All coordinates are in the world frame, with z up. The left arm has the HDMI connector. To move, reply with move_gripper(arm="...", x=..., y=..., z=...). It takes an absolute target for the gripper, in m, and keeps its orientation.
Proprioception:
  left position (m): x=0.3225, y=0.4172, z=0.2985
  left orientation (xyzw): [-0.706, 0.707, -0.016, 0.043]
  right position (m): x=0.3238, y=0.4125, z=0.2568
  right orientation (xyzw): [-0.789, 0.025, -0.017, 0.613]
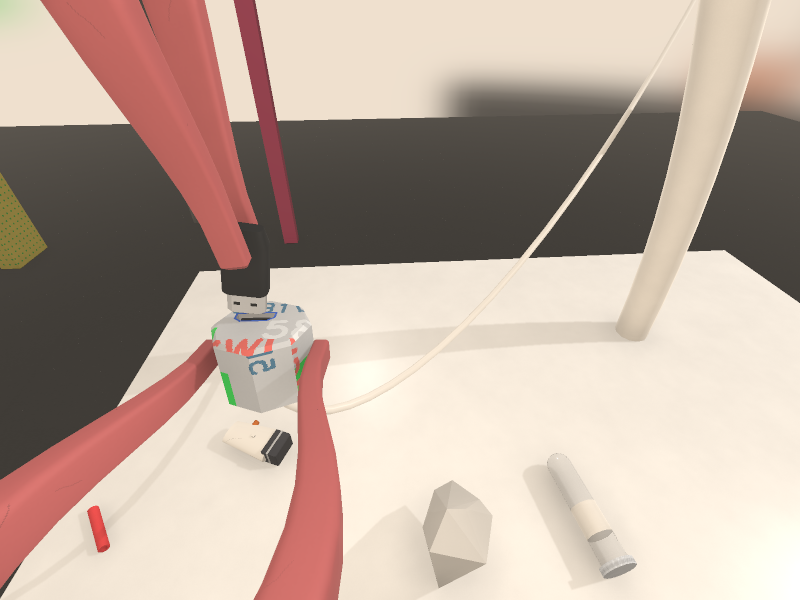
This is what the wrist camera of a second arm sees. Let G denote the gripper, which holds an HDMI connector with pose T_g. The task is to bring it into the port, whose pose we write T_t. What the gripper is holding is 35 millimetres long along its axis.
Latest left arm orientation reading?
[-0.706, 0.707, -0.016, 0.043]
